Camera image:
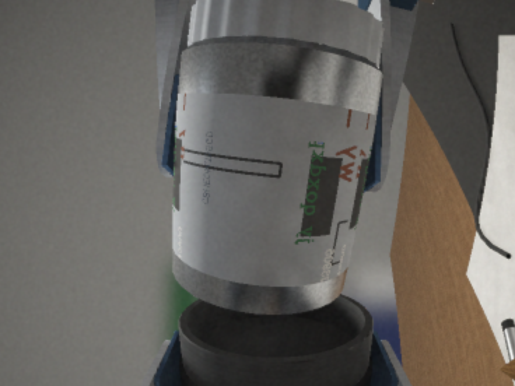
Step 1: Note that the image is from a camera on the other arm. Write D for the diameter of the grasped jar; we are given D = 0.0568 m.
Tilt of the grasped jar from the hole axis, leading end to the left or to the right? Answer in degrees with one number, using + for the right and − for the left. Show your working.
Leading end at (258, 272)
50 mm back along its center line: (275, 119)
If it were straight, that would be at (257, 119)
The difference has a component of 18.3 px to the right
At about 3.33 px/mm, that's 18.3 / 3.33 = 5.5 mm
Its tail end leans asin(5.5 / 50) = 6° that way, so its leading end points to the left
Answer: -6
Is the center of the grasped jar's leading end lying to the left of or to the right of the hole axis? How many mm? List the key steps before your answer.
Leading end at (258, 272), hole at (275, 313)
Gap along the axis ≈ 14.5 mm
Pushed straight in, it lands at (259, 313)
Its miss has a component of 16.4 px to the left
Scale that way ≈ 2.89 px/mm
Offset = 16.4 / 2.89 = 5.7 mm
Answer: 5.7 mm left
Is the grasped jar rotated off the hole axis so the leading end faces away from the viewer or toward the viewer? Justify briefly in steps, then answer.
If it were straight, the grasped jar would be seen about 74° from end-on
It's seen about 64° from end-on
Its tail end leans 74 - 64 = 10° toward the viewer, so its leading end points away from the viewer
Answer: away
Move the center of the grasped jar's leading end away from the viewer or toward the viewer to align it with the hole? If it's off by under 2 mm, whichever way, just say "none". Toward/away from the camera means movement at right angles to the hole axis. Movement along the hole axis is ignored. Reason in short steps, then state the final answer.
Leading end at (258, 272), hole at (275, 313)
Gap along the axis ≈ 14.5 mm
Pushed straight in, it lands at (259, 313)
Its miss has a component of 0.4 px away from the viewer
Scale that way ≈ 1.11 px/mm
Offset = 0.4 / 1.11 = 0.4 mm
Answer: none
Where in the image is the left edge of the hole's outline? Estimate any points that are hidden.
(188, 313)
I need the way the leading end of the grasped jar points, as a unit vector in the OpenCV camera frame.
[-0.11, 0.88, 0.47]
